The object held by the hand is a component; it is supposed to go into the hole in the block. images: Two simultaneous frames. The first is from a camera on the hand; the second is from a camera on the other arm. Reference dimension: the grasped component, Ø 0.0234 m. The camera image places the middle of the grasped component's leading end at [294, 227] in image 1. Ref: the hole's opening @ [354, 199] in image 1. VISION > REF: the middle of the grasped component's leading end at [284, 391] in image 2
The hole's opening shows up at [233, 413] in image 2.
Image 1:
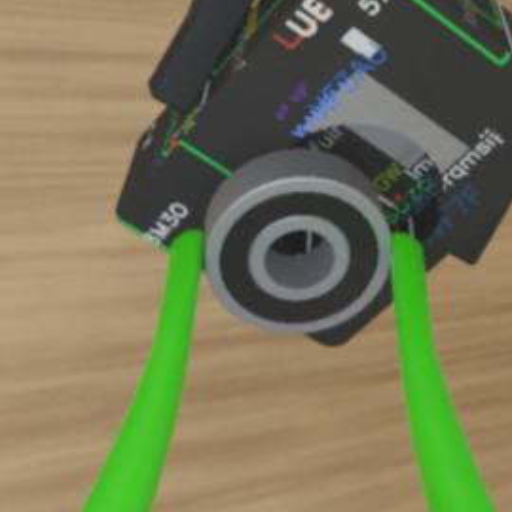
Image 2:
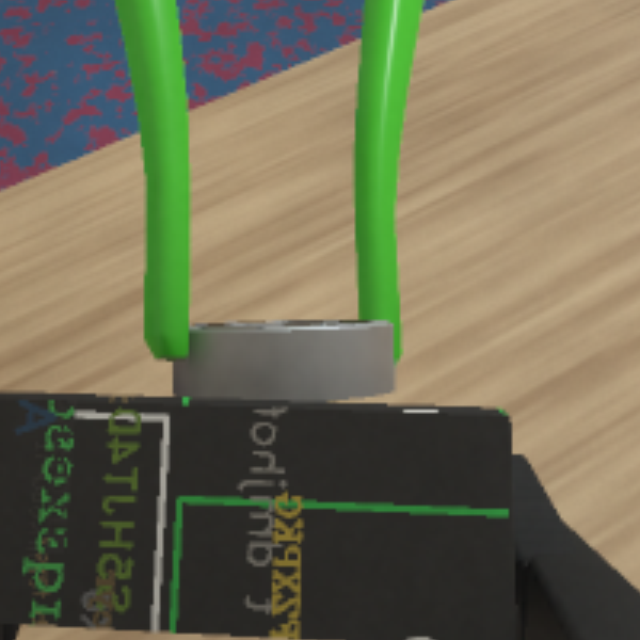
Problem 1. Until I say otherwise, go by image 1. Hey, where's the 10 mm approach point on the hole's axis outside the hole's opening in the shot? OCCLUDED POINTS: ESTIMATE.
[355, 250]

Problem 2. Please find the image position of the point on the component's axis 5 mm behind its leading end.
[298, 250]

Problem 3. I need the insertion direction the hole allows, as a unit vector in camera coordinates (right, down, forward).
[0.03, -0.49, 0.87]

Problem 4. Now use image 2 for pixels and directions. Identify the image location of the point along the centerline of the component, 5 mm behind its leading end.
[282, 343]

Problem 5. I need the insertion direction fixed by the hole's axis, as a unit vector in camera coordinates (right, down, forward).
[-0.04, 0.96, -0.27]

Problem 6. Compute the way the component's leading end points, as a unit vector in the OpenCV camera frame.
[0.02, 0.99, -0.12]

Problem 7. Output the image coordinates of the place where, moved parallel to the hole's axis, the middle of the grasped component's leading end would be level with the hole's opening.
[283, 418]

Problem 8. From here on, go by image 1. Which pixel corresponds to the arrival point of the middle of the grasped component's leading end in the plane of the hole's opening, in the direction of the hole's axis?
[295, 213]

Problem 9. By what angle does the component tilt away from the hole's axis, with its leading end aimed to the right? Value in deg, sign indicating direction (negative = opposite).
-8

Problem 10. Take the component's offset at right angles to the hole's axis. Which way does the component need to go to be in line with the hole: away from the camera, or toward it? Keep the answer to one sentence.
It needs to go toward the camera.

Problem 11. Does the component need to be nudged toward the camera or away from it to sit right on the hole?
Toward it

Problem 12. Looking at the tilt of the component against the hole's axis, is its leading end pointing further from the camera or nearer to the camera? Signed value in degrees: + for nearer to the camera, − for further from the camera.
-5

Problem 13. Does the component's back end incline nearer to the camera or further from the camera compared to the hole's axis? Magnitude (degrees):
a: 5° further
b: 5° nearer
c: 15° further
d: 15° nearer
b

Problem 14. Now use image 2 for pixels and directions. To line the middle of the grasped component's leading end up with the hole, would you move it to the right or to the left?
left

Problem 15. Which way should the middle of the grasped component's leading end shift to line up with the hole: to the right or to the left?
left
